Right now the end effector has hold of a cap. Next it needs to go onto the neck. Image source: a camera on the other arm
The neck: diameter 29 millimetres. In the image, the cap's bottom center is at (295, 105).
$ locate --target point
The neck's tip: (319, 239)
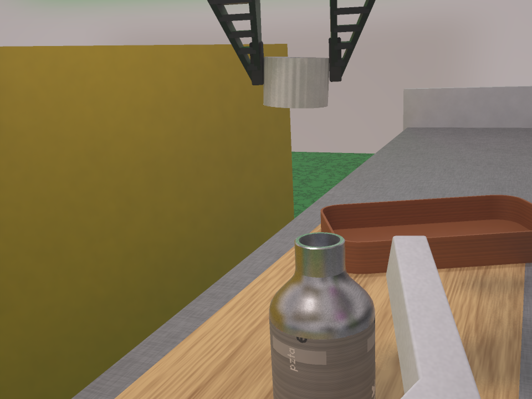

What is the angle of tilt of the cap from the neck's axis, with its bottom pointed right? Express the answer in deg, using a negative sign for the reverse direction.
-3.7
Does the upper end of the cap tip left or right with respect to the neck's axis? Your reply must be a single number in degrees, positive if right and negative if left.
3.7
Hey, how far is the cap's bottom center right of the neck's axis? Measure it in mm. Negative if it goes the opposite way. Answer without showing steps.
-10.9
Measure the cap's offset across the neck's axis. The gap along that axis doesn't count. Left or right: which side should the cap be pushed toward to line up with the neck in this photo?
right
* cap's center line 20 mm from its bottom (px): (296, 67)
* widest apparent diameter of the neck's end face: 48 px
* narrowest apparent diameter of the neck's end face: 16 px
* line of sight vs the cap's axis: 84.5 deg
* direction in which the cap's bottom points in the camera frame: [-0.02, 0.97, 0.26]
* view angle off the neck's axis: 71.0 deg
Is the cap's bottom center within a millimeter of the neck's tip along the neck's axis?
no
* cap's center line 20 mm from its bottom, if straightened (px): (294, 67)
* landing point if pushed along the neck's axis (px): (300, 240)
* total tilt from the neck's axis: 3.8 deg
